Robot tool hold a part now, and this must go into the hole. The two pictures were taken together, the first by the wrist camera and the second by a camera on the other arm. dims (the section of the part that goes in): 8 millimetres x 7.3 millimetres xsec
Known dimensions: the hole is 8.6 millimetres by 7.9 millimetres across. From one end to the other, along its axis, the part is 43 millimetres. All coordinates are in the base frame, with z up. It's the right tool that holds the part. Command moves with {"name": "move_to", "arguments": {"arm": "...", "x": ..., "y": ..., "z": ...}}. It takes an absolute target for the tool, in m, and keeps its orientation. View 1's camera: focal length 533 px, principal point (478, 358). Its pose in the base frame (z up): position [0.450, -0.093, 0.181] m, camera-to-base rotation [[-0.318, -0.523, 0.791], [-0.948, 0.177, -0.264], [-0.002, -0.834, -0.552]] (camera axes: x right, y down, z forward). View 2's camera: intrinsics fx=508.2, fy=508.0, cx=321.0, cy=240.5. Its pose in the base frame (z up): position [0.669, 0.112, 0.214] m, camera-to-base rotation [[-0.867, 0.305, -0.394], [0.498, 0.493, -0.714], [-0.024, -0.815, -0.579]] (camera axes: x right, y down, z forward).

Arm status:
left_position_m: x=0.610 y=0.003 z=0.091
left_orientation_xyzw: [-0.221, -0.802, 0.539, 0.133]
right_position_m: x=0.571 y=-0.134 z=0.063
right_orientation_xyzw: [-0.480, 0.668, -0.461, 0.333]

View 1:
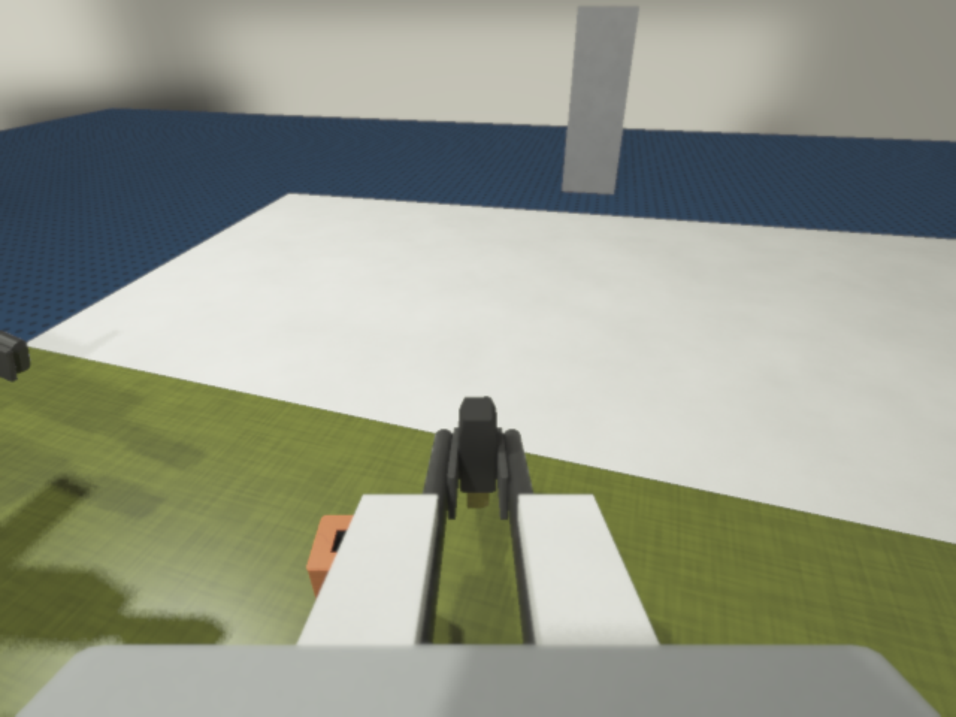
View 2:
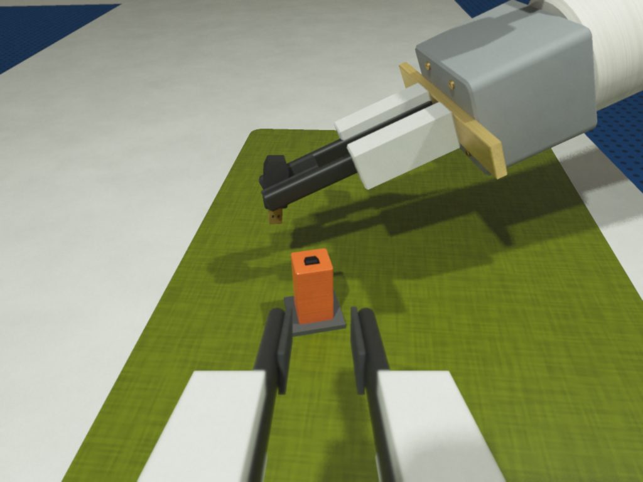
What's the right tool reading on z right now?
0.063

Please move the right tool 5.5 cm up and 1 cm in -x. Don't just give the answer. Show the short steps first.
Now at x=0.571 y=-0.134 z=0.063
Move by x=-0.010 y=0.000 z=0.055
x: 0.571 - 0.010 = 0.561
y: -0.134 + 0.000 = -0.134
z: 0.063 + 0.055 = 0.118
Answer: {"name": "move_to", "arguments": {"arm": "right", "x": 0.561, "y": -0.134, "z": 0.118}}
